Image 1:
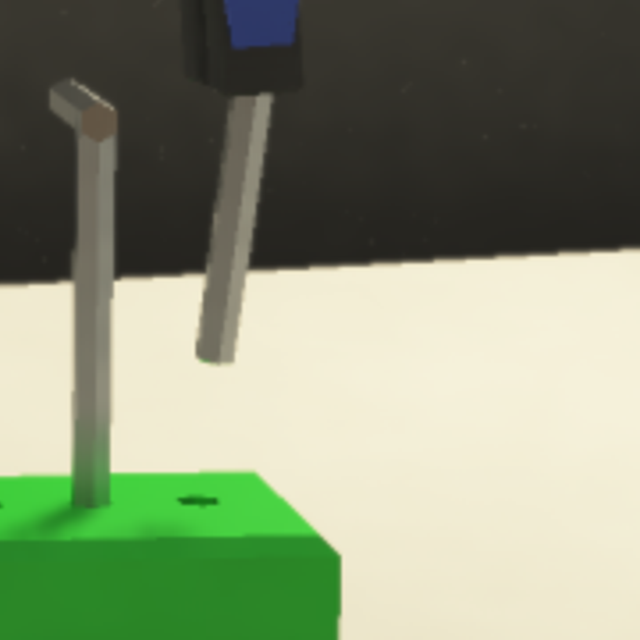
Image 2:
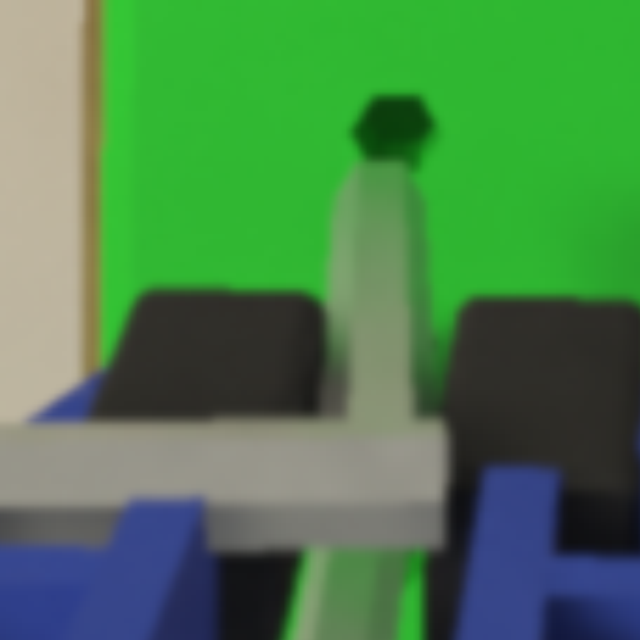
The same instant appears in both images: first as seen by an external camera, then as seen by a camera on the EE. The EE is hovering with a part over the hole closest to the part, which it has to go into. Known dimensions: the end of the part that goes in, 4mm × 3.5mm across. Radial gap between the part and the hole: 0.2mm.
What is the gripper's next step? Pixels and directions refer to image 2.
Tilt the part's rear end 2° left and 7° farther from the camera, pivoting on its tip. Shift the part 0.0013 m farther from the camera. Then slide it straight in.
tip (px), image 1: [213, 360]
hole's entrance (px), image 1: [198, 500]
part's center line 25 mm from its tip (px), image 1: [249, 110]
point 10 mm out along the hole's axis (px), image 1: [200, 400]
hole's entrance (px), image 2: [396, 133]
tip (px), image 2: [379, 199]
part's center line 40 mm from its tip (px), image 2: [379, 458]
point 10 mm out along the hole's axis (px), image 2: [384, 198]
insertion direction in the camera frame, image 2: [-0.06, -0.13, 0.99]
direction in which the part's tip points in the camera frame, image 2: [-0.12, -0.02, 0.99]
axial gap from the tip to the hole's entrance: 0.0140 m
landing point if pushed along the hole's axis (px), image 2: [396, 108]
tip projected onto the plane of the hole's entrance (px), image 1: [211, 500]
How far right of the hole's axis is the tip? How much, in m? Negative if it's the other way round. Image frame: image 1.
0.0012
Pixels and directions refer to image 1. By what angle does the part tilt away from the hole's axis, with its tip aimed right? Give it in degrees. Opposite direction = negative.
-7
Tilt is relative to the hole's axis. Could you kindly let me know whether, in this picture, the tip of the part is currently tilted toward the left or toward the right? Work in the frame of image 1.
The tip is tilted toward the left.
